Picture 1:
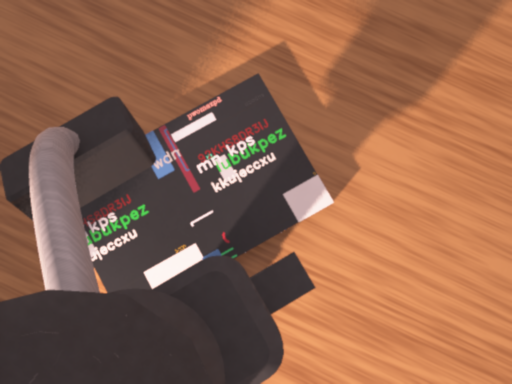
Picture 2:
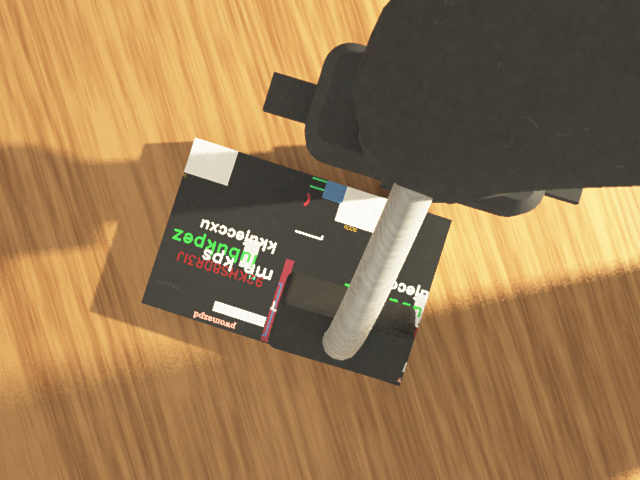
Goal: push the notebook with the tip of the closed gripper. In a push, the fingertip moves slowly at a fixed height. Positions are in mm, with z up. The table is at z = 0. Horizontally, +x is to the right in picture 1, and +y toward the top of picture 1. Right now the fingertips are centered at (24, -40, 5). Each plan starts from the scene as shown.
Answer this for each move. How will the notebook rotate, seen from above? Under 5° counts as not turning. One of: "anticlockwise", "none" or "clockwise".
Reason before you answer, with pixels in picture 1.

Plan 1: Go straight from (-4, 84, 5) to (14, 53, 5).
Center of mass: (193, 195)
Path: (145, 107) to (174, 159)
The line of the push goes through the center of mass.
That leaves almost no lever to turn it.
Answer: none

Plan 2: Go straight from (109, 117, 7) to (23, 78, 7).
Center of mass: (193, 195)
Path: (336, 52) to (190, 117)
Looking along the push, its line passes 43 mm right of the center of mass.
Pushing on the right turns it counterclockwise.
Answer: anticlockwise
